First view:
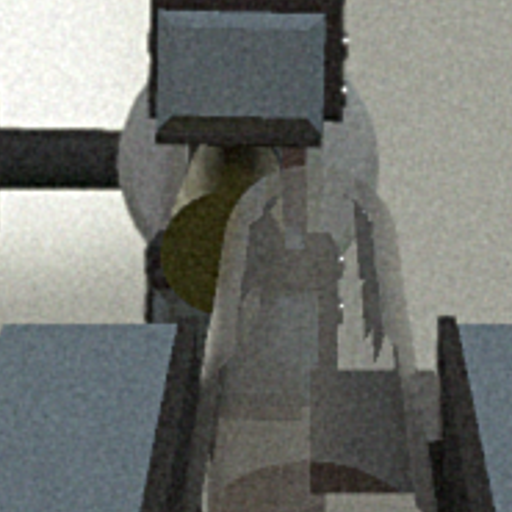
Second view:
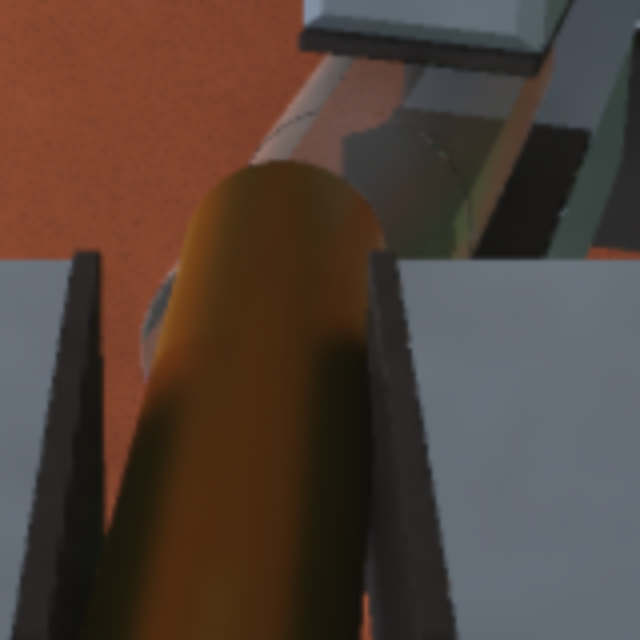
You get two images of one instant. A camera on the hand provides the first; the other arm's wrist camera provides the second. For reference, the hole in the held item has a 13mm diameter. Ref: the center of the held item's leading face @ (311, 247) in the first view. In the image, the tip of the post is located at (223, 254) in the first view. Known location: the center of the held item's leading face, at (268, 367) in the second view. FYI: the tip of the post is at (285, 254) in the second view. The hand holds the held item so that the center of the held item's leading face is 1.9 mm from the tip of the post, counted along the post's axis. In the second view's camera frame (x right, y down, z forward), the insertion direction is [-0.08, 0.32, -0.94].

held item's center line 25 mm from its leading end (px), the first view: (310, 348)
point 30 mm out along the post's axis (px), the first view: (215, 314)
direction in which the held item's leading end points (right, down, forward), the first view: [-0.02, -0.34, 0.94]
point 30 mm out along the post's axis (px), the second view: (310, 98)
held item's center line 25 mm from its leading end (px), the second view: (355, 219)
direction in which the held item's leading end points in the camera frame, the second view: [-0.27, 0.33, -0.90]
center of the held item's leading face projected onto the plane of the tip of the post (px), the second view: (265, 380)
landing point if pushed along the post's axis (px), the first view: (310, 244)

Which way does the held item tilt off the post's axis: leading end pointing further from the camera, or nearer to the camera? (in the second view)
further

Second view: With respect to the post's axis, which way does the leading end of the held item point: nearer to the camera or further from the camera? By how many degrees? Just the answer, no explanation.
3 degrees further

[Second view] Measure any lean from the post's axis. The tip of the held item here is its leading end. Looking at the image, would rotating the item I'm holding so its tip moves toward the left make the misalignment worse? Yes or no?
Yes

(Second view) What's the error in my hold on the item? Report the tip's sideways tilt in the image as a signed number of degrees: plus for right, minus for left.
-11°

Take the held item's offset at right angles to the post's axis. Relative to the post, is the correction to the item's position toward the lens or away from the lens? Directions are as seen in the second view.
Toward the lens

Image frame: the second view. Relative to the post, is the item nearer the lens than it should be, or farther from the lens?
Farther
